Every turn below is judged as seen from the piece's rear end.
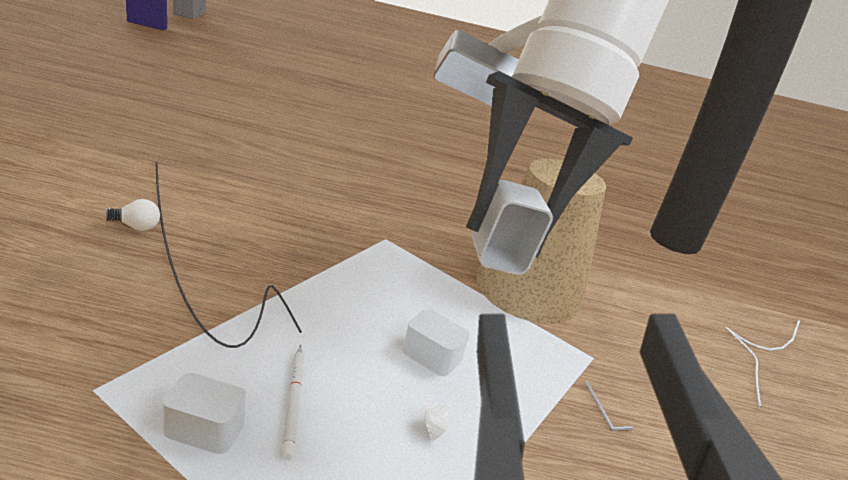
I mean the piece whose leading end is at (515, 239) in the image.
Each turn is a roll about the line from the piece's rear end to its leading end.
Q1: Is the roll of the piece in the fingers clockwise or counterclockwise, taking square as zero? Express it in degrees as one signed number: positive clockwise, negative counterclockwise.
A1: 7
